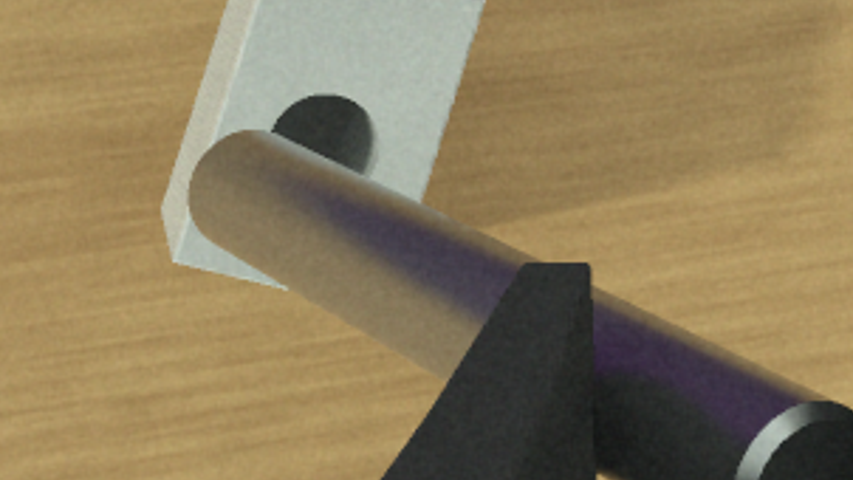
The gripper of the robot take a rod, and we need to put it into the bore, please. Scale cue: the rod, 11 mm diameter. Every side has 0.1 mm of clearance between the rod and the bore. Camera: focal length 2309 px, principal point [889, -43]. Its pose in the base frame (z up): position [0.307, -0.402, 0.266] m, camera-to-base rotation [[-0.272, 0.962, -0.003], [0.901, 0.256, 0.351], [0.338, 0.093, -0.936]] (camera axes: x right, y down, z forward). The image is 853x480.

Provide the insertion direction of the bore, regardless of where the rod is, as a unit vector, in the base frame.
[0.00, 0.00, -1.00]
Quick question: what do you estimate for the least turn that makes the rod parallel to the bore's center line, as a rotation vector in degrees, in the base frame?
[18, 2, 0]
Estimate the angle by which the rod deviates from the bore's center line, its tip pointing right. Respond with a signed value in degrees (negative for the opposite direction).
-18
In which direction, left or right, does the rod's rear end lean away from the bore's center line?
Right
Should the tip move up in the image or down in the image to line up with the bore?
Down
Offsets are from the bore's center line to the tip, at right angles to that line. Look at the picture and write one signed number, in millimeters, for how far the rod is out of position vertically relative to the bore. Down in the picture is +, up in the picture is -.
-2 mm
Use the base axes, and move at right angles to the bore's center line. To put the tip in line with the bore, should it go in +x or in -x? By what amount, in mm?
-x, 1 mm
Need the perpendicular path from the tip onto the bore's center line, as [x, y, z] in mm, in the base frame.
[-0.9, 10.1, 0.0]
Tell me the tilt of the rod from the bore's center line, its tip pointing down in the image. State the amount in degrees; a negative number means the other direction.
-3
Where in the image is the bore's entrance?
[324, 148]
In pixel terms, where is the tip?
[244, 187]
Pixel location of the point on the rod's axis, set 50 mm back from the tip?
[518, 335]
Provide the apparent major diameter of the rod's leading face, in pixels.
105 px
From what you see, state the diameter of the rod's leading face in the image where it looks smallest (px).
92 px
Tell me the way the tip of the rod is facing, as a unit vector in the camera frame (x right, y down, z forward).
[-0.61, -0.13, 0.78]
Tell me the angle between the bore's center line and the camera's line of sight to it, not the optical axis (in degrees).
12 degrees
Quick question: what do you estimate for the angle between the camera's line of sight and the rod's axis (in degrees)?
26 degrees
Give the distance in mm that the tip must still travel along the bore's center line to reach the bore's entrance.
Can't tell exactly from nearly end-on: probably 13 to 38 mm. A look from the side would settle it.
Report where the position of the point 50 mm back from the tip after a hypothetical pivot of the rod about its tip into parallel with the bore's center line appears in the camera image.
[299, 323]
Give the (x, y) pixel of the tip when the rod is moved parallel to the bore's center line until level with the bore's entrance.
[221, 134]
